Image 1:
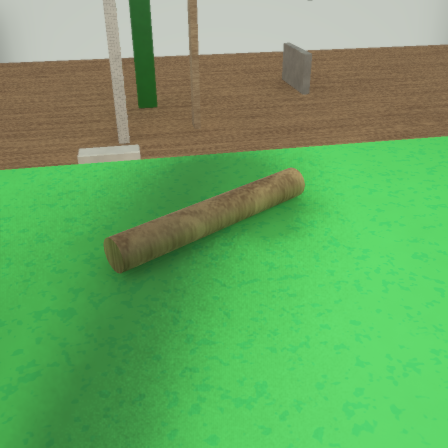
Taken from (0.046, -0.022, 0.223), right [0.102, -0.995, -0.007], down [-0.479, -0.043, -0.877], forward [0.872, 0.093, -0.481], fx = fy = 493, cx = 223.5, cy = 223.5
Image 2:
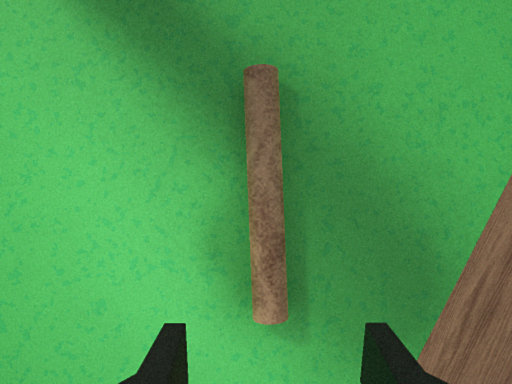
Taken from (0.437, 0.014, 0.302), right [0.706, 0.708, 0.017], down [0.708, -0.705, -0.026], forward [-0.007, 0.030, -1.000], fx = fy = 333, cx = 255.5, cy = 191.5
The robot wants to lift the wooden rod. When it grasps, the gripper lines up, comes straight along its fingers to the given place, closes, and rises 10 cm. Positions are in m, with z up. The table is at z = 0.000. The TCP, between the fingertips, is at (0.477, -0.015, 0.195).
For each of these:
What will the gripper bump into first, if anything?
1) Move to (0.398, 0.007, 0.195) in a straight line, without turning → Nothing
